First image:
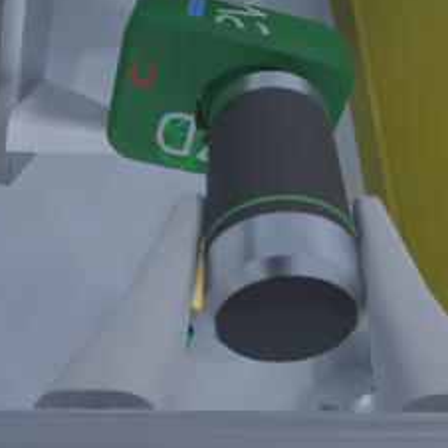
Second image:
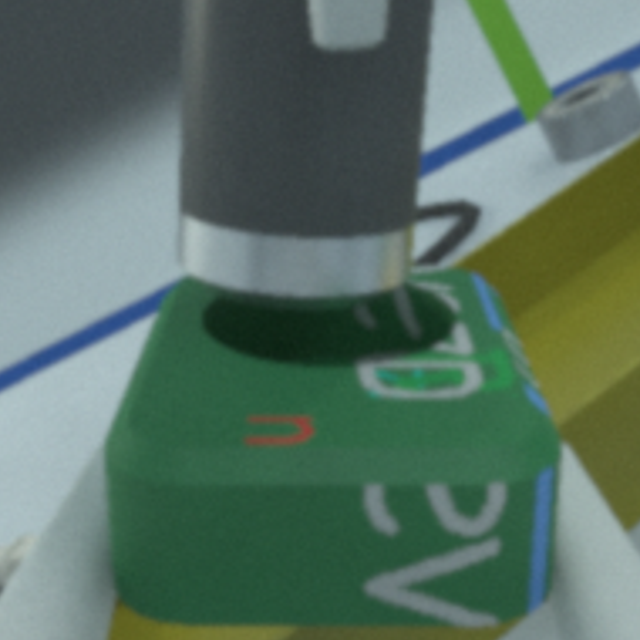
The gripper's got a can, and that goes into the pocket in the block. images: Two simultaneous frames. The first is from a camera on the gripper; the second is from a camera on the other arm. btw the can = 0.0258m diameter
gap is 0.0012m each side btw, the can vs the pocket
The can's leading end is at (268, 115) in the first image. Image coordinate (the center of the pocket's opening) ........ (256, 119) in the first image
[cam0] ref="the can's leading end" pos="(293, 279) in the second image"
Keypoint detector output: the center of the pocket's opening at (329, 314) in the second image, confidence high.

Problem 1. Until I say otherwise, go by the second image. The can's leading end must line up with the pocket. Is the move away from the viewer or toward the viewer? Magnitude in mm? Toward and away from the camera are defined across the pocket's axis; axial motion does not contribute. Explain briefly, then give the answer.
The second image: leading end at (293, 279), pocket at (329, 314)
The first image: leading end at (268, 115), pocket at (256, 119)
Let g be the gap along the axis, d the offset away from the second image's camera, and s the offset to the right in the second image
s ≈ -3.9 mm
In the second image it looks 3.9 mm out along the axis: 0.93 g + 0.37 d + 0.01 s = 3.9
In the first image it looks 2.6 mm across the axis (right is positive): 0.97 d - 0.23 s = 2.6
Solving: g = 3.5 mm, d = 1.8 mm
Answer: Toward, 1.8 mm

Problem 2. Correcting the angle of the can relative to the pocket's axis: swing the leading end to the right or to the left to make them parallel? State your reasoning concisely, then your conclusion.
Leading end at (293, 279)
20 mm back along its center line: (304, 98)
If it were straight, that would be at (291, 99)
The difference has a component of 12.0 px to the right
At about 9.48 px/mm, that's 12.0 / 9.48 = 1.3 mm
Its rear end leans asin(1.3 / 20) = 4° that way, so its leading end points to the left
Answer: Right

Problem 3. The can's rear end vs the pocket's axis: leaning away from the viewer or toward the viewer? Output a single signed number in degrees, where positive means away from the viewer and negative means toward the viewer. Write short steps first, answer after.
If it were straight, the can would be seen about 70° from end-on
It's seen about 74° from end-on
Its rear end leans 74 - 70 = 4° away from the viewer, so its leading end points toward the viewer
Answer: 4

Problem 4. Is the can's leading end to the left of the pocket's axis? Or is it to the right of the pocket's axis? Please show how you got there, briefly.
Leading end at (293, 279), pocket at (329, 314)
Gap along the axis ≈ 3.5 mm
Pushed straight in, it lands at (294, 308)
Its miss has a component of 35.2 px to the left
Scale that way ≈ 9.02 px/mm
Offset = 35.2 / 9.02 = 3.9 mm
Answer: Left

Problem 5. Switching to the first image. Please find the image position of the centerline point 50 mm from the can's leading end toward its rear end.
(285, 309)

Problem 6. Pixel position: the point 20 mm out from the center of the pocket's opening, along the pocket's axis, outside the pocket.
(255, 173)

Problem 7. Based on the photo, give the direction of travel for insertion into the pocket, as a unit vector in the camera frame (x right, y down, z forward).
[-0.03, -0.52, 0.86]

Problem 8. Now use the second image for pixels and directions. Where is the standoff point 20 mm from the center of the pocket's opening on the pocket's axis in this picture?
(329, 135)

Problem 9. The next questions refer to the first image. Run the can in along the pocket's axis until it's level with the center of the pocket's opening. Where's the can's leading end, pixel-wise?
(268, 106)
